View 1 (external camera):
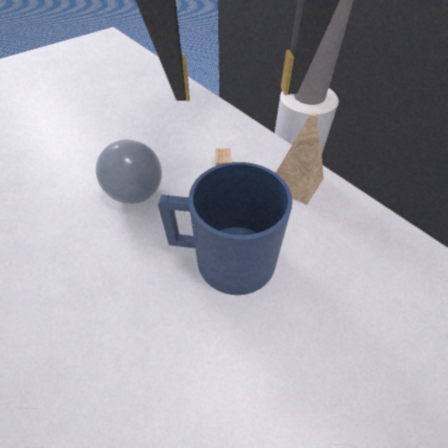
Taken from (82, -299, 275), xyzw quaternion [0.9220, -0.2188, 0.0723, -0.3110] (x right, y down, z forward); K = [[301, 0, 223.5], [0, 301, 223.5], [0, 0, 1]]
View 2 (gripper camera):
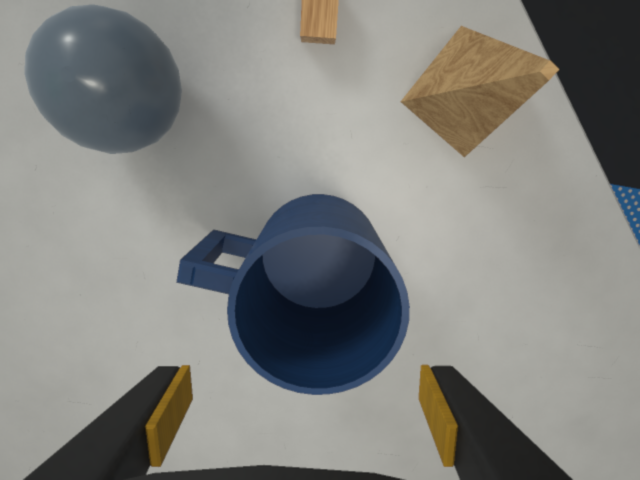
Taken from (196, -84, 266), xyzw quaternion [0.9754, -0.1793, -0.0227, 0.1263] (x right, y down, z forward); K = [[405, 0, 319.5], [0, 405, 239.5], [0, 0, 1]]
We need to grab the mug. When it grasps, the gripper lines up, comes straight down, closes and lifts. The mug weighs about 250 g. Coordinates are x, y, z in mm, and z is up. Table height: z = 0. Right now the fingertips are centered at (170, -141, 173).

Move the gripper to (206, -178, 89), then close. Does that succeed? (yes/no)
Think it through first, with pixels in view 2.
Open fingertips: (348, 317) and (472, 317)
Their height above the table: 89 mm
Way in: clear.
The fingers overlap it by 8 mm from their tips.
Width at the pads: 3 mm
Once gripped, the pads press on it head-on.
Weight: about 250 g
Center of mass: (308, 272), 45 mm horizontally from the middle of where it's gripped
The pads can hold that.
Answer: yes
